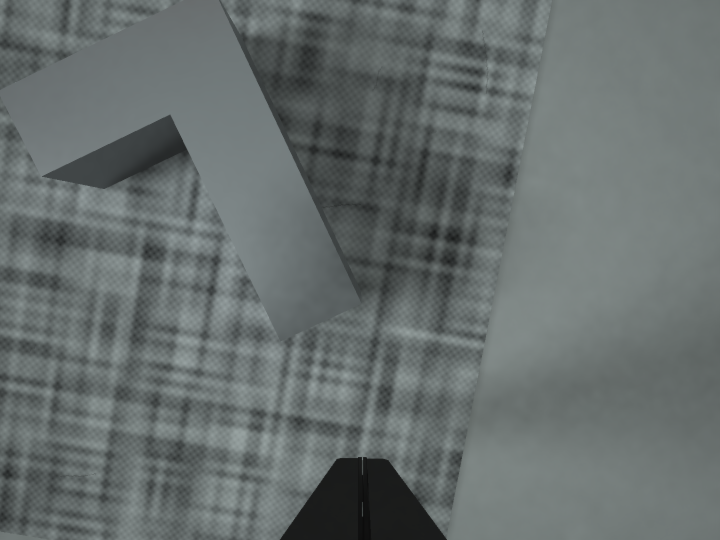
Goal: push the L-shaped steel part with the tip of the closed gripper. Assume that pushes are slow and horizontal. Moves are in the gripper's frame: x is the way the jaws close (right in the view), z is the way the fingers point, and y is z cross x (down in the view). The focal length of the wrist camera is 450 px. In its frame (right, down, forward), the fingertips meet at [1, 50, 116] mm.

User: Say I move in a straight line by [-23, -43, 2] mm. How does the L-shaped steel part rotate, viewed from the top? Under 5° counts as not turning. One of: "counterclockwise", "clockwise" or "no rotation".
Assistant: no rotation
